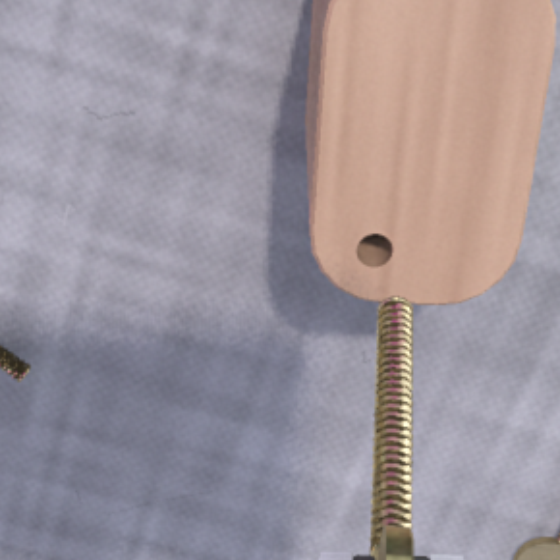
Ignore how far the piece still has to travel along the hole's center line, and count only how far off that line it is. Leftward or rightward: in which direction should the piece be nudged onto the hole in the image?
Leftward

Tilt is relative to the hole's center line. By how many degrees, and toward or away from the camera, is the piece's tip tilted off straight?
16 degrees, toward the camera.

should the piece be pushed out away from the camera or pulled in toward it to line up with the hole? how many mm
pushed out away from the camera, 3 mm

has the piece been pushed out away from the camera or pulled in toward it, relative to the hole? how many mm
pulled in toward the camera, 3 mm

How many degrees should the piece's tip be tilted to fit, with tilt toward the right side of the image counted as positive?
-7°
